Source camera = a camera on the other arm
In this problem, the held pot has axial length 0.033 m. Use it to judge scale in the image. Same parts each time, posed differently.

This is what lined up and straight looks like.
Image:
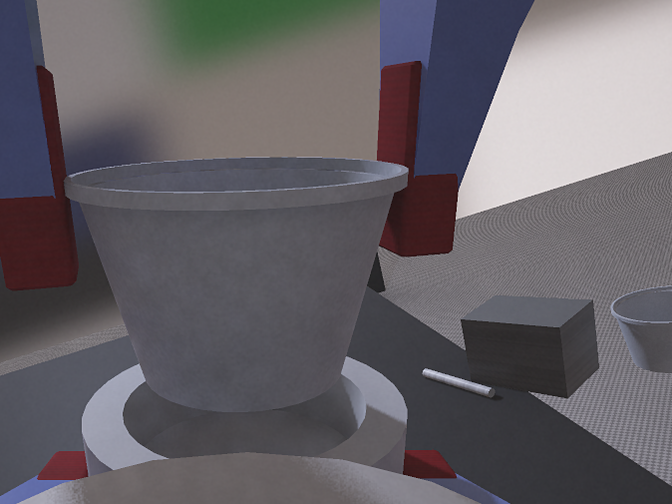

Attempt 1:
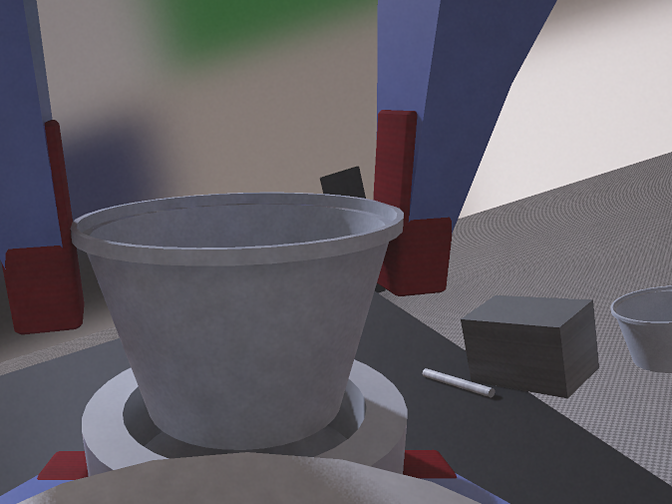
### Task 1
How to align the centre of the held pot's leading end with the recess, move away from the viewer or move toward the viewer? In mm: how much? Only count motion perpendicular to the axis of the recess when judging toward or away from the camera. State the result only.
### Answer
0.2 mm toward

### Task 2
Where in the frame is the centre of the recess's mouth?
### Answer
[244, 400]

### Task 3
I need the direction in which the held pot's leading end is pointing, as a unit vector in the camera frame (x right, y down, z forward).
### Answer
[0.03, 0.93, 0.36]

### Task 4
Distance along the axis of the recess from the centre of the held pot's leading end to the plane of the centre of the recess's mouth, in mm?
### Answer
0.2 mm

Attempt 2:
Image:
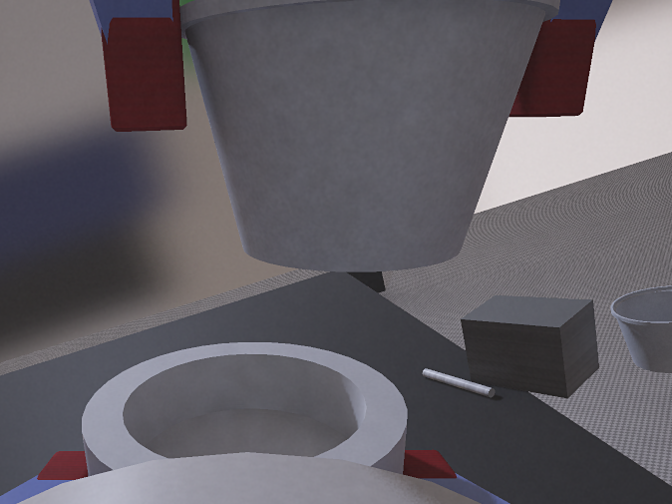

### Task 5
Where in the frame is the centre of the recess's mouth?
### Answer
[244, 400]

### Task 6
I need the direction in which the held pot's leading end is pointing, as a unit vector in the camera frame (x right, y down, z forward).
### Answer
[0.03, 0.93, 0.37]

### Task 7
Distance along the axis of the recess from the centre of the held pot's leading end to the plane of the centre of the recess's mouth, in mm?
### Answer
27.8 mm

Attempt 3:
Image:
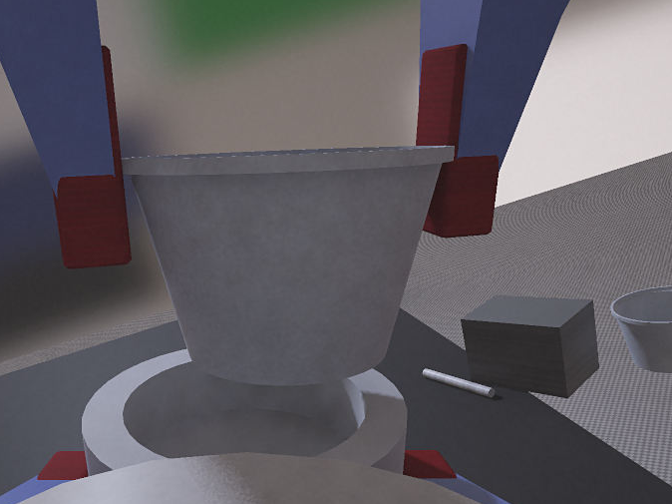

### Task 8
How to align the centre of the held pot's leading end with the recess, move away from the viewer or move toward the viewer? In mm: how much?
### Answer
2.0 mm toward

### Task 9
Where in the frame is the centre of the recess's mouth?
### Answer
[244, 400]

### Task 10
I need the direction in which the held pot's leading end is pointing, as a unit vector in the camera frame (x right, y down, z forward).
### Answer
[0.04, 0.95, 0.32]

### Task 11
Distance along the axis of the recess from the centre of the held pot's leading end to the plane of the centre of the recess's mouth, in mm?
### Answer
9.3 mm
